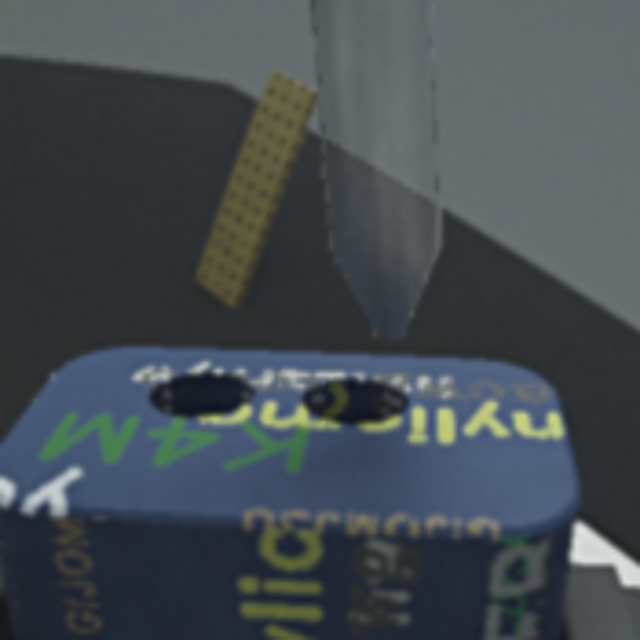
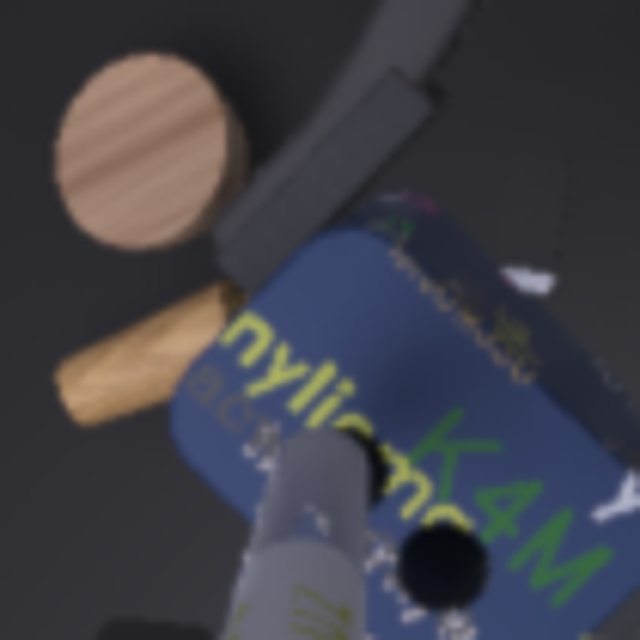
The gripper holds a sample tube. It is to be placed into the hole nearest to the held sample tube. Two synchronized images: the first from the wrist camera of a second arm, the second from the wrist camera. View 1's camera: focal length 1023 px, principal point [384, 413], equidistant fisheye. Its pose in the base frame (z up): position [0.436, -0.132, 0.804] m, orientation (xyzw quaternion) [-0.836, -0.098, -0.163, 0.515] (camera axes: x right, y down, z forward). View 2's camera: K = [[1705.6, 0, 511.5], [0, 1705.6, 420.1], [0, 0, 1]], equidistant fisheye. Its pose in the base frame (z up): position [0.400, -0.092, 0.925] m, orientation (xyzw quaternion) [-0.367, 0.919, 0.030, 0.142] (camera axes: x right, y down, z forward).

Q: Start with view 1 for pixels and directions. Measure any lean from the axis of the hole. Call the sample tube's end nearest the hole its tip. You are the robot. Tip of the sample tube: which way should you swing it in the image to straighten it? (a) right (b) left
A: b
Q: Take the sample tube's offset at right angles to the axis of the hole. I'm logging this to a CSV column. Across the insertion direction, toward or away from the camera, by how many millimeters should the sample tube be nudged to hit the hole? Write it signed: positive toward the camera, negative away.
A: -1.8
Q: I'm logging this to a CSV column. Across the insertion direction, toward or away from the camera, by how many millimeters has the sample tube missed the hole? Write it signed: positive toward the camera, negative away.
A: 1.8
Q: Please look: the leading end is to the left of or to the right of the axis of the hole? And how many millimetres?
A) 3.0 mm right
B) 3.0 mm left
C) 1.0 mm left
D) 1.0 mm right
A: A
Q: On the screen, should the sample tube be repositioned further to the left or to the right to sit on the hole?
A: It should be repositioned further to the left.
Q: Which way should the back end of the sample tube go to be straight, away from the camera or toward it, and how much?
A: Away from the camera, 4 degrees.
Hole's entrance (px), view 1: [355, 400]
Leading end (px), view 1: [390, 334]
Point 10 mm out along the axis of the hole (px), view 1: [356, 295]
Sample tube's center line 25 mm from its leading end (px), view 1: [374, 41]
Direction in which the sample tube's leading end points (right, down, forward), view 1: [0.05, 0.86, 0.50]
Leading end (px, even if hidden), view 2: [322, 455]
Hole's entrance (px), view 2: [342, 473]
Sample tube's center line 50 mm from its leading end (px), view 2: [298, 617]
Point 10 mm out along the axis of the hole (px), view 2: [330, 496]
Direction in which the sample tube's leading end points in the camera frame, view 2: [-0.08, -0.20, 0.98]
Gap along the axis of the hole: 7.2 mm
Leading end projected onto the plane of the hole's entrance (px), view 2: [331, 440]
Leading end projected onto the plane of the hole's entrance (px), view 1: [388, 410]
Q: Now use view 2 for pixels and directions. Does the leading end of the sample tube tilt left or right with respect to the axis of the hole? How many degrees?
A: Left, 6°
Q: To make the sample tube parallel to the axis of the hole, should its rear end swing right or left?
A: Left
